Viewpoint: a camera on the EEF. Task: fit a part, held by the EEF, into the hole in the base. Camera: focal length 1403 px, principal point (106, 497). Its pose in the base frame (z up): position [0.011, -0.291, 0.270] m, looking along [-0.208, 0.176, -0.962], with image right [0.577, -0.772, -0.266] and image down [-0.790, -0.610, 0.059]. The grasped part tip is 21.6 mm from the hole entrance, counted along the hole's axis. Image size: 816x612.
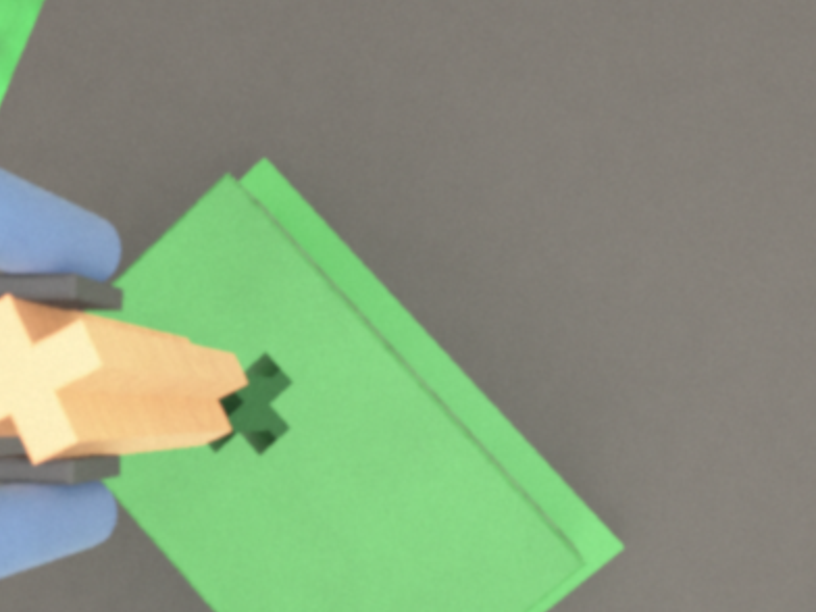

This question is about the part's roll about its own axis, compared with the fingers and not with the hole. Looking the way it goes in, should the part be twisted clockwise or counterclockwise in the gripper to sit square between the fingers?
It should be twisted clockwise in the gripper.
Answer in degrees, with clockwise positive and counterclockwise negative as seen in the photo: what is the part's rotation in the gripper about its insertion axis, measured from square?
-27°
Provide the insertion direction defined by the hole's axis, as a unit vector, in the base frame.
[0.00, 0.00, -1.00]
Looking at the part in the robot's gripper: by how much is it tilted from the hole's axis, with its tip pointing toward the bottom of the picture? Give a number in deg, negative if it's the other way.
0
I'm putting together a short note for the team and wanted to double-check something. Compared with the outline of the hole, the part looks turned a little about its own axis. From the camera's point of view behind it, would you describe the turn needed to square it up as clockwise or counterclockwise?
Counterclockwise
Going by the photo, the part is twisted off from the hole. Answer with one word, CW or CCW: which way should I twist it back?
CCW
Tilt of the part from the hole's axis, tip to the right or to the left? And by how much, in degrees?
0 degrees
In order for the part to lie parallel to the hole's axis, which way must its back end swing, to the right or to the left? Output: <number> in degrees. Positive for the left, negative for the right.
0
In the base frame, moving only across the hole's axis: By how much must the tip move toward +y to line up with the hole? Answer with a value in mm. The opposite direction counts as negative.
-3
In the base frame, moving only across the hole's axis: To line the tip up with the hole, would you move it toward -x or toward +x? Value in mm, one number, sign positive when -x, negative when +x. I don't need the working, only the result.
-1
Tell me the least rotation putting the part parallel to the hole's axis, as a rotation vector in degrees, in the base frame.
[0, 0, 0]
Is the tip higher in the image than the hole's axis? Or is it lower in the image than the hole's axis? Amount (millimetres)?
2 mm higher
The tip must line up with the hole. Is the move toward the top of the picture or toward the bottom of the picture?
down
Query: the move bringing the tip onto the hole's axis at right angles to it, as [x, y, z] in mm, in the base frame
[0.5, -3.3, 0.0]
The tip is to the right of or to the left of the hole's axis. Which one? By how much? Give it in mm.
3 mm left
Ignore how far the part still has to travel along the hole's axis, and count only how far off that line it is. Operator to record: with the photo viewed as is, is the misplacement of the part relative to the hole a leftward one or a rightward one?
Leftward
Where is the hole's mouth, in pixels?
(240, 402)
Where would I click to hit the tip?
(196, 391)
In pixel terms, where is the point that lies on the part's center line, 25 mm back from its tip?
(158, 389)
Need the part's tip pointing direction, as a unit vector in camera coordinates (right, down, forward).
[0.26, -0.06, 0.96]
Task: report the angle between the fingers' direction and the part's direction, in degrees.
0
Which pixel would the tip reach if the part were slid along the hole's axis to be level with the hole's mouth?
(222, 393)
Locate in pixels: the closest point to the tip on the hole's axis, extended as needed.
(215, 402)
